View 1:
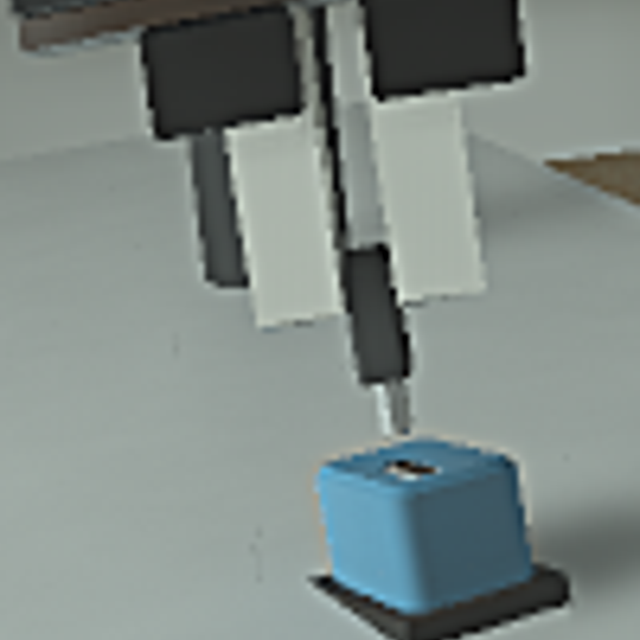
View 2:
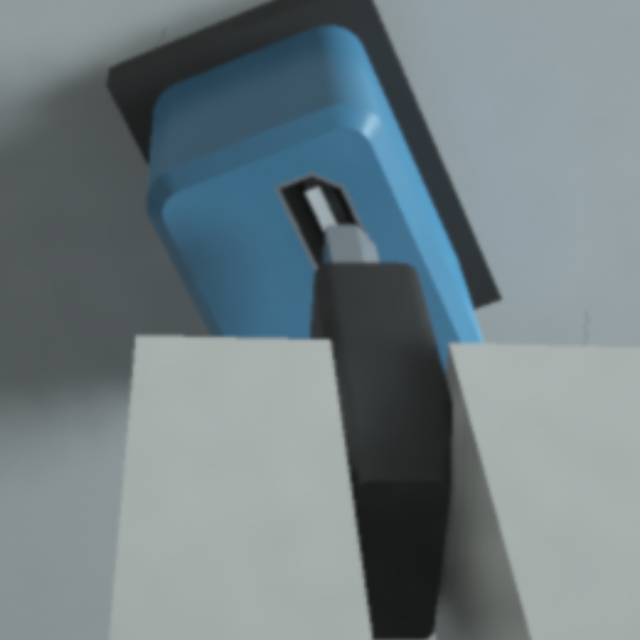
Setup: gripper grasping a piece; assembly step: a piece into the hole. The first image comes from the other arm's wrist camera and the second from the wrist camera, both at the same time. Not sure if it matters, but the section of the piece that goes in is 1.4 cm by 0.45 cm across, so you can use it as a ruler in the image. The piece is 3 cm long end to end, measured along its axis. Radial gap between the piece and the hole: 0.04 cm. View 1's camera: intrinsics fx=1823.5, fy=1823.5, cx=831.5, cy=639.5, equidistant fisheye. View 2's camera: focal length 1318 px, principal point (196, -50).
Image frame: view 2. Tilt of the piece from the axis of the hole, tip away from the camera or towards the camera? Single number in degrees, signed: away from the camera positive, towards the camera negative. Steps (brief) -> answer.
If it were straight, the piece would be seen about 34° from end-on
It's seen about 37° from end-on
Its back end leans 37 - 34 = 3° away from the camera, so its tip points towards the camera
Answer: -3
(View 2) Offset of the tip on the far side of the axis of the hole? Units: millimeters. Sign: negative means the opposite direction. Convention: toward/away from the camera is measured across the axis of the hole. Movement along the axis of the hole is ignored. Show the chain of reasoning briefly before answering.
View 2: tip at (345, 289), hole at (335, 241)
View 1: tip at (397, 430), hole at (406, 469)
Let g be the gap along the axis, d the offset away from view 2's camera, and s the offset to the right in view 2
s ≈ 0.2 mm
In view 2 it looks 4.2 mm out along the axis: 0.53 g + 0.85 d = 4.2
In view 1 it looks 6.5 mm out along the axis: 0.98 g + 0.19 d - 0.03 s = 6.5
Solving: g = 6.5 mm, d = 0.9 mm
Answer: 0.9
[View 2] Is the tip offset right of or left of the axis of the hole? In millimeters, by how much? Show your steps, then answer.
Tip at (345, 289), hole at (335, 241)
Gap along the axis ≈ 6.4 mm
Pushed straight in, it lands at (339, 250)
Its miss has a component of 2.2 px right
Scale that way ≈ 10.64 px/mm
Offset = 2.2 / 10.64 = 0.2 mm
Answer: right, 0.2 mm
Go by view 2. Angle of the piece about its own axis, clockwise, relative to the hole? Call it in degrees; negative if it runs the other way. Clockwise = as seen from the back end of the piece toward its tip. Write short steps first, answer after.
Across its tip, its midline runs from (320, 289) to (370, 289)
Matched to the hole, that would run from (322, 298) to (369, 280)
So it's rolled about 25° clockwise
Answer: 25
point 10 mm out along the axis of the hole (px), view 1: (396, 409)
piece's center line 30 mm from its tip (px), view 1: (365, 250)
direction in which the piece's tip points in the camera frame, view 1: [0.14, 0.95, 0.27]
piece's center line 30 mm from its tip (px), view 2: (395, 558)
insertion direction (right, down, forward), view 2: [0.01, -0.33, 0.94]
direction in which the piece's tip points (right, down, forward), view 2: [-0.01, -0.38, 0.93]
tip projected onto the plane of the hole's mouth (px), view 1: (404, 468)
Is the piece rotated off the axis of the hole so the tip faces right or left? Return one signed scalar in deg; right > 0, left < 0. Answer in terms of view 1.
1
